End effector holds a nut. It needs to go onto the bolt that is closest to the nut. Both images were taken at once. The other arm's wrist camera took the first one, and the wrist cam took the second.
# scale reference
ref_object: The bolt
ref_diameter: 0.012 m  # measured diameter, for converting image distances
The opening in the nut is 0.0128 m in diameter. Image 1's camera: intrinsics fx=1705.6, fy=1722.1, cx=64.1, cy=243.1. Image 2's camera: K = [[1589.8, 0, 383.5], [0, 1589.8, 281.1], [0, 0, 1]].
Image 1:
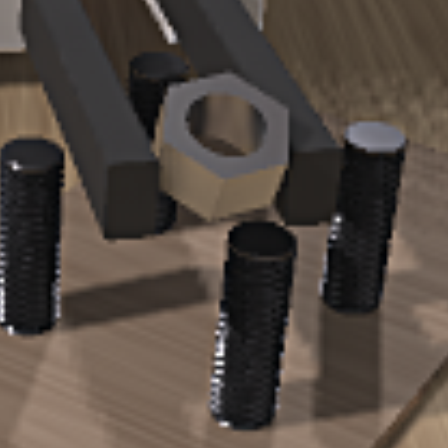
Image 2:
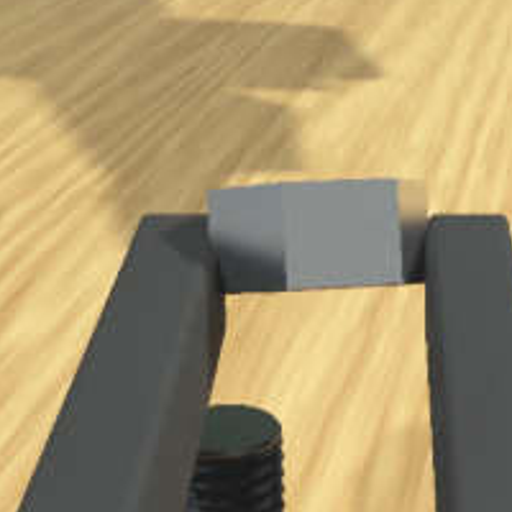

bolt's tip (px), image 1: (262, 238)
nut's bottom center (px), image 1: (212, 167)
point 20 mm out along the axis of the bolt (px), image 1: (275, 129)
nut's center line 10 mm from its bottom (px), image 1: (226, 125)
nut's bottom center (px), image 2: (323, 288)
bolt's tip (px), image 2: (225, 427)
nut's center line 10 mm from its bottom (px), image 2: (318, 187)
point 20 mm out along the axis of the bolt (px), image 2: (217, 241)
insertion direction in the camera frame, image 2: [0.00, 0.93, 0.36]
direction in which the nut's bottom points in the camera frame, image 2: [0.05, 1.00, 0.01]
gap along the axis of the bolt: 14.6 mm
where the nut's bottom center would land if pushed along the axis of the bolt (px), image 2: (325, 421)
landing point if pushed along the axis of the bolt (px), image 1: (204, 246)
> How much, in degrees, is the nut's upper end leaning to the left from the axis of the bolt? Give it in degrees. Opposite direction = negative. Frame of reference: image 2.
1
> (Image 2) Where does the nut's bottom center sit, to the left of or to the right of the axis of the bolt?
right
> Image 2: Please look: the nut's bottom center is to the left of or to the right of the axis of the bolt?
right
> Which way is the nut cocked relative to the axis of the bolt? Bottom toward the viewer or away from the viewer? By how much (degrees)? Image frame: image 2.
21° toward
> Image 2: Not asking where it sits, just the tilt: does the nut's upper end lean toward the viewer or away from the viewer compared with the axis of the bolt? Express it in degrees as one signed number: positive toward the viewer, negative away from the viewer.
-21
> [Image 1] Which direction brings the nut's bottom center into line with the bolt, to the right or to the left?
right
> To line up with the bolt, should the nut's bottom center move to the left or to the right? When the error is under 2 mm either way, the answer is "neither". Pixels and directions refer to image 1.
right
